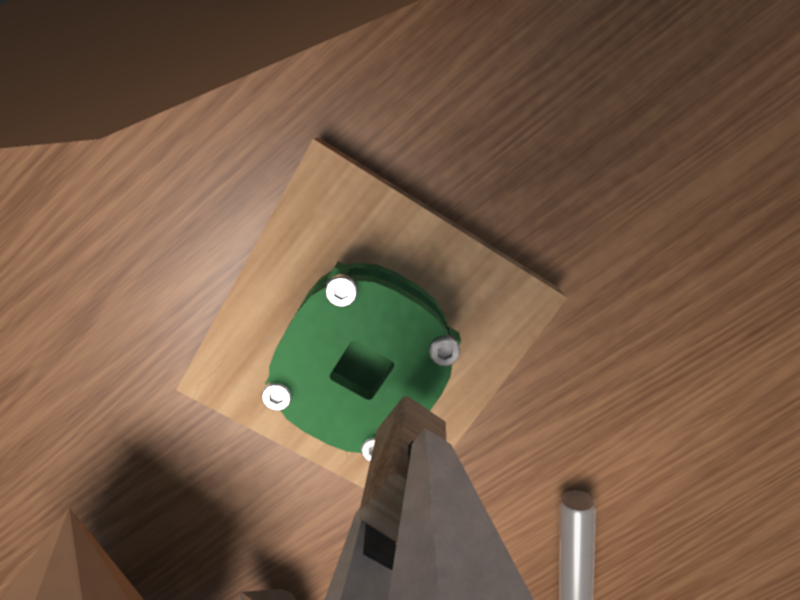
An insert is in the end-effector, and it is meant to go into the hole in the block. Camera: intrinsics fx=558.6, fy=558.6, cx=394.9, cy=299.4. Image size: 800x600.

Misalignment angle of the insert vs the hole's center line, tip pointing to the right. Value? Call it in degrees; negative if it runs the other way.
4

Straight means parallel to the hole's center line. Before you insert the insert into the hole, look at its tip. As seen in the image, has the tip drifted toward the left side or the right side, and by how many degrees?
The right side, 4 degrees

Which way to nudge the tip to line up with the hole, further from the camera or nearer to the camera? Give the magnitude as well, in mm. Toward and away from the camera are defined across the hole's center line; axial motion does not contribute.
6 mm nearer

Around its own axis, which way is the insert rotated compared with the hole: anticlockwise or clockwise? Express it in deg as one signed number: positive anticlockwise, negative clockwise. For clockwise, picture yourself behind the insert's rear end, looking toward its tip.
-3

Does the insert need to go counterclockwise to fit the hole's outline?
Yes

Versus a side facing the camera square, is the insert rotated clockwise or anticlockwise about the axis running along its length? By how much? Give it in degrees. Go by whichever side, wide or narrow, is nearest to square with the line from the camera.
30° clockwise
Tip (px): (411, 427)
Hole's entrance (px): (361, 370)
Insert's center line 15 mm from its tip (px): (406, 472)
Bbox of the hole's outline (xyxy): [327, 338, 396, 401]
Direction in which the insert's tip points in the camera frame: [0.08, -0.31, 0.95]
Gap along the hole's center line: 12 mm
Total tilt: 4°
